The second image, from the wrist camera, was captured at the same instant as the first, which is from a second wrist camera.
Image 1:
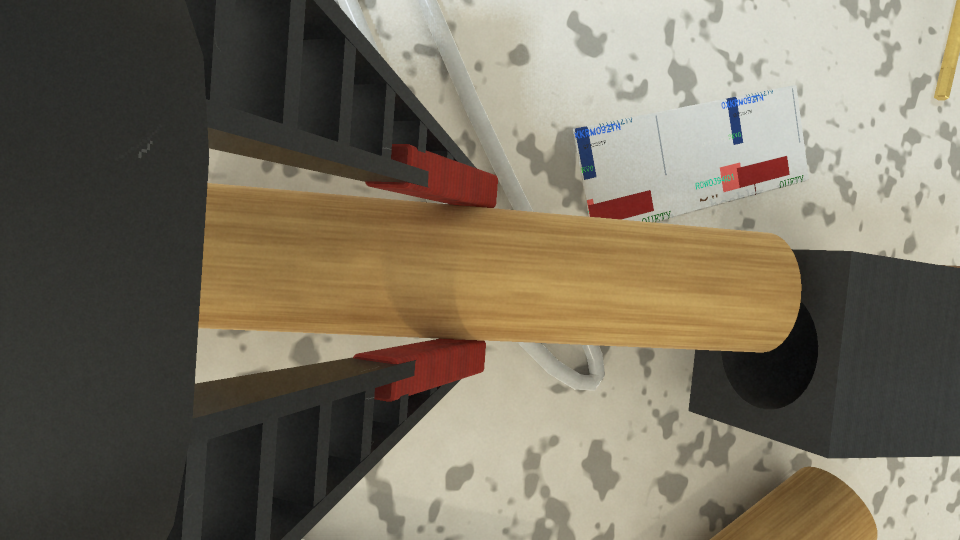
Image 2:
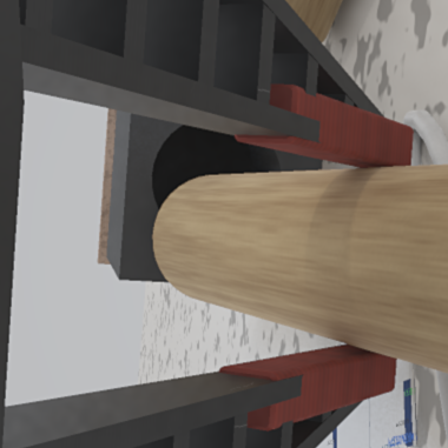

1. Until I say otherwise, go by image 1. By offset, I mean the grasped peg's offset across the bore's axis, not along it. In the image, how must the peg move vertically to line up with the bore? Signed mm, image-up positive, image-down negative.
-12.9 mm
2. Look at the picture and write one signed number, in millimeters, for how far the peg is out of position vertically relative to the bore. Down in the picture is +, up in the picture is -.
-12.9 mm
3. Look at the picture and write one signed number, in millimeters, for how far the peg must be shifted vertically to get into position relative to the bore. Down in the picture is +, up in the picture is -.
+12.9 mm
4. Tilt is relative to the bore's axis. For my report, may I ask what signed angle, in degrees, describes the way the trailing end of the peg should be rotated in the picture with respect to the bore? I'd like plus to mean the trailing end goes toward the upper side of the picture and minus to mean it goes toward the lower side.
+2°
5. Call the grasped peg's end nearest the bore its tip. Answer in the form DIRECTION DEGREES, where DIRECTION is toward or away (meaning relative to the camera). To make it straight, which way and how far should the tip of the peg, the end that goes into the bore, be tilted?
away 11
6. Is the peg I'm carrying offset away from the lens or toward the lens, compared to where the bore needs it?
It's offset toward the lens.
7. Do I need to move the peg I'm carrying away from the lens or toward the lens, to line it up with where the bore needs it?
I need to move it away from the lens.
